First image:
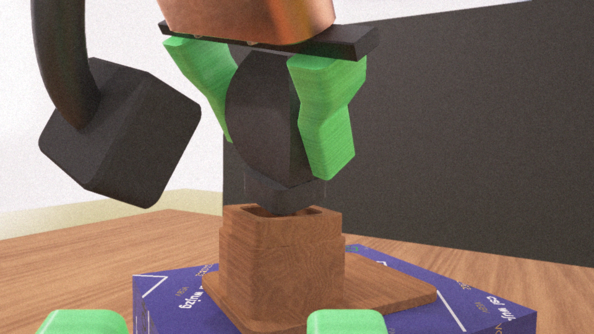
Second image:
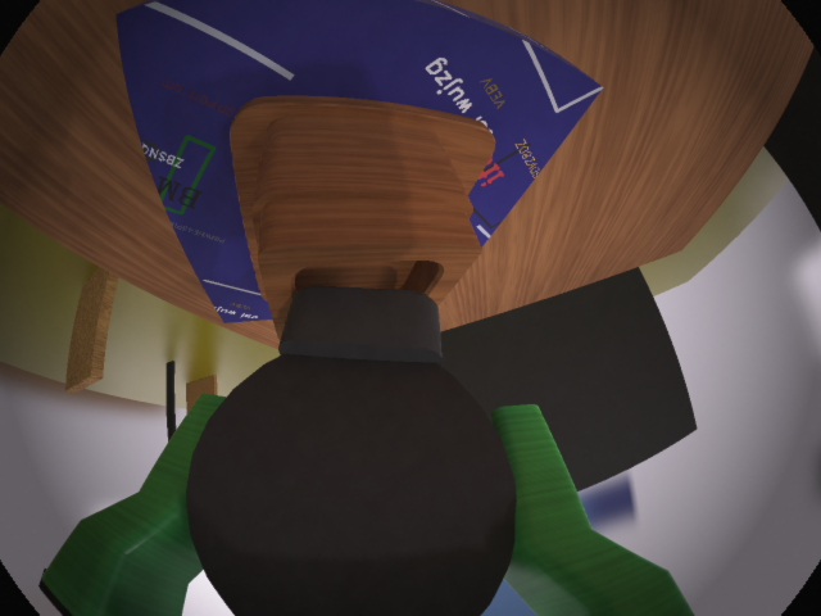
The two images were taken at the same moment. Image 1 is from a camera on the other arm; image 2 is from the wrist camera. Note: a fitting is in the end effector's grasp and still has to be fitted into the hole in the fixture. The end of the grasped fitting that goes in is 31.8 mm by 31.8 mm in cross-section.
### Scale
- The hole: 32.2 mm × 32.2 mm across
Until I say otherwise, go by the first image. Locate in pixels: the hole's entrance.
(280, 209)
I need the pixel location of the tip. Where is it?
(284, 196)
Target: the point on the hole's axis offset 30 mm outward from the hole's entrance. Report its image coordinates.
(281, 149)
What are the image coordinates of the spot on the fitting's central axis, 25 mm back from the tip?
(284, 149)
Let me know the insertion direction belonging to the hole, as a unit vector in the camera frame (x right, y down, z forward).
[-0.02, 1.00, 0.07]
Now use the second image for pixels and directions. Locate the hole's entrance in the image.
(363, 301)
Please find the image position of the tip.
(366, 329)
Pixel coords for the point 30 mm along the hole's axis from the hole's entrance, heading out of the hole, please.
(387, 426)
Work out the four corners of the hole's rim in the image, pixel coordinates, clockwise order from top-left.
(293, 267), (448, 262), (406, 322), (299, 332)
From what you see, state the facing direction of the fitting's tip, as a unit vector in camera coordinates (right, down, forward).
[0.00, -0.79, 0.61]
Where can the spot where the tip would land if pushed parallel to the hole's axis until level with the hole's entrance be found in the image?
(362, 306)
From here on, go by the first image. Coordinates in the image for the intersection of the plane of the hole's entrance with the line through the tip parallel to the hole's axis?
(284, 209)
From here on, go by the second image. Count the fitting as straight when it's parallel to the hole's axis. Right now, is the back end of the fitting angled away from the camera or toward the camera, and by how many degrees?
Toward the camera, 13 degrees
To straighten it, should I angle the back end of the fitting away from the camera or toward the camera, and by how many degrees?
Away from the camera, 13 degrees
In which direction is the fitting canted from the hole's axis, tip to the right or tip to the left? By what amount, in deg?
right, 13°
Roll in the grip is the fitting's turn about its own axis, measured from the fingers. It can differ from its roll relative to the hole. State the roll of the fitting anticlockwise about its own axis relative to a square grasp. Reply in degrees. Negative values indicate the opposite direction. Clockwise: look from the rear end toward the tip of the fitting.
-5
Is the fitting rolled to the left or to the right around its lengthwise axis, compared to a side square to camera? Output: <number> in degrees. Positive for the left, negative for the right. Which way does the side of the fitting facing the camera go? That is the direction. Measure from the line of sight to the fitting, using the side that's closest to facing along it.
5
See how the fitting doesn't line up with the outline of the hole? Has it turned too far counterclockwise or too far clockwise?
counterclockwise
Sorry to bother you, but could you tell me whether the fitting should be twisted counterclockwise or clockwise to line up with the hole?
Clockwise
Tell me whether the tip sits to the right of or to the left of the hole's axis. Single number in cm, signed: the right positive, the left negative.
-0.05
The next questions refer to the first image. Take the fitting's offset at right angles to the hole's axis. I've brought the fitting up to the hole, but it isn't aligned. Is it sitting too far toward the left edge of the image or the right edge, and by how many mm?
The right edge, 2.1 mm
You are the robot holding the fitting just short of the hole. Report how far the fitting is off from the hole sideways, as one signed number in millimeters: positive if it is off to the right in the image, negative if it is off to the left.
+2.1 mm
